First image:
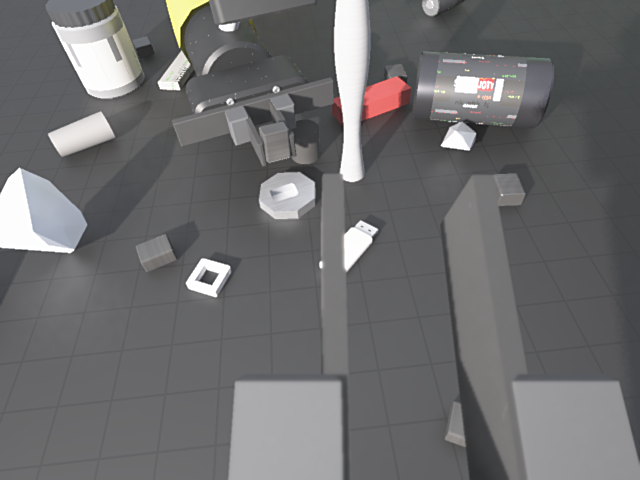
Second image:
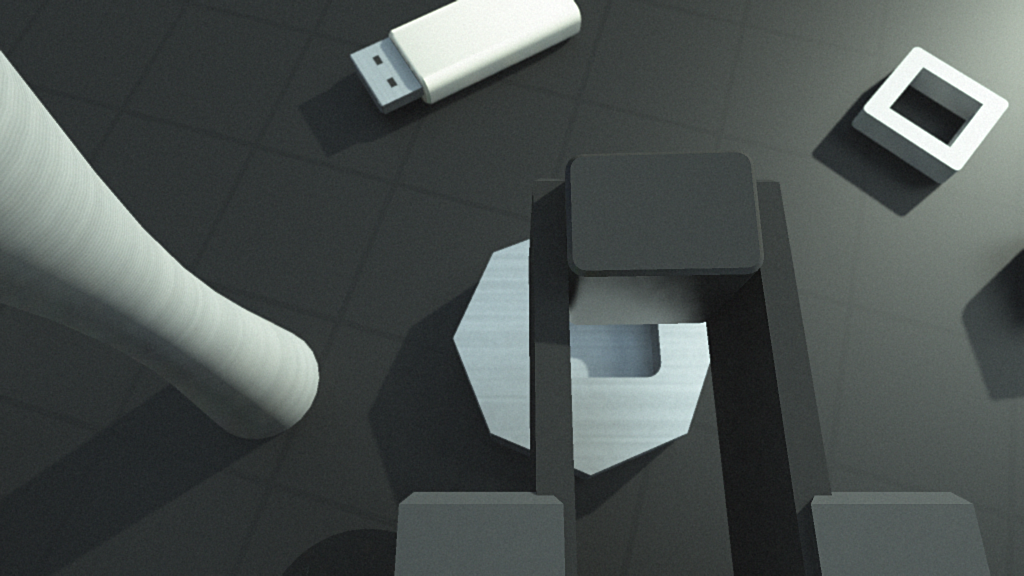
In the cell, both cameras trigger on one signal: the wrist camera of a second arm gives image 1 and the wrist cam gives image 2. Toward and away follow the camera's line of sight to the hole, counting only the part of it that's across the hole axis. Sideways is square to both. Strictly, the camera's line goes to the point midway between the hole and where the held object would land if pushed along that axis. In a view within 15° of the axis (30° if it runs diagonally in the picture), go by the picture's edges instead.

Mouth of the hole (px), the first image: [283, 192]
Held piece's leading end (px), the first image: [277, 155]
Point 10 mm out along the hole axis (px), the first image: [282, 182]
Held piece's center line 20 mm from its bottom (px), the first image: [273, 129]
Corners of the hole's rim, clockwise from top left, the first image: [268, 190], [292, 182], [299, 194], [274, 202]
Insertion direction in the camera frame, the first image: [0.06, 0.63, 0.77]
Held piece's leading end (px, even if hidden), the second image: [636, 276]
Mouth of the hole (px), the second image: [601, 336]
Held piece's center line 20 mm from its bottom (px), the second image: [661, 214]
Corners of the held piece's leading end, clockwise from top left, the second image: [566, 234], [701, 231], [708, 320], [568, 322]
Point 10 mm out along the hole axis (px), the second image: [610, 317]
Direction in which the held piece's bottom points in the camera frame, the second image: [0.05, 0.27, 0.96]
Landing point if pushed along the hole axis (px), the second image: [602, 350]
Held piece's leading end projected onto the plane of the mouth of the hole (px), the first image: [282, 190]
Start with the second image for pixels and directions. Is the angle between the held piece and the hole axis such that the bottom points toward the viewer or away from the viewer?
Away
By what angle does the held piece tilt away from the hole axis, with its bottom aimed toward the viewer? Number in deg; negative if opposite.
-6.8
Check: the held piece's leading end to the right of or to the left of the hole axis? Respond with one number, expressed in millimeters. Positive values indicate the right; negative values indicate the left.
1
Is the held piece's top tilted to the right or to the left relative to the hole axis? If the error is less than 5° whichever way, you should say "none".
none
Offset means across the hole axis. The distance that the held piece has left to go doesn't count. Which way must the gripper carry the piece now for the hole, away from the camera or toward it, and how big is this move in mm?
Away from the camera, 2 mm.
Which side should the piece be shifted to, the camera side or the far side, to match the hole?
The far side, 2 mm.
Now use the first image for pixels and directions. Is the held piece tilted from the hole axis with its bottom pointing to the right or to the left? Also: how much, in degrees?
Left, 2.4°
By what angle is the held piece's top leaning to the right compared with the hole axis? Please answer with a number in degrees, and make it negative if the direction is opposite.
2.4
